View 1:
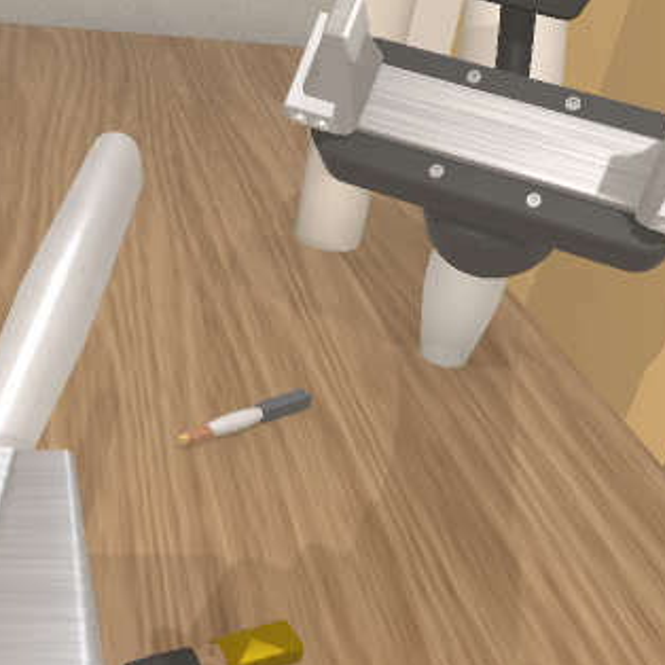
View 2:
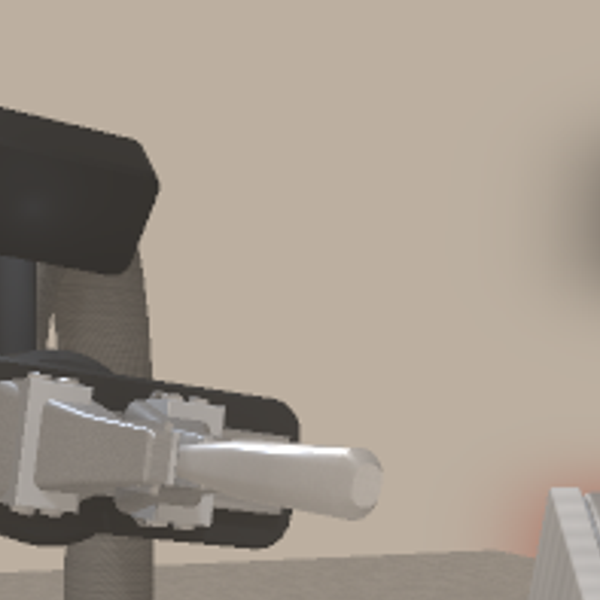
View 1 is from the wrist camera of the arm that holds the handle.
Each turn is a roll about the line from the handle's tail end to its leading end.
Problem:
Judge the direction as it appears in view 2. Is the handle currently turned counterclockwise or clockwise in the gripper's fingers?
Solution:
clockwise
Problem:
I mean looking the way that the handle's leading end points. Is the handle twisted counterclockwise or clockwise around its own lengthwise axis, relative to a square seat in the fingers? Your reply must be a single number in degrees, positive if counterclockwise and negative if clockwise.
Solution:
5.5
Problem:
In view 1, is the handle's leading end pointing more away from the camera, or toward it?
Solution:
away
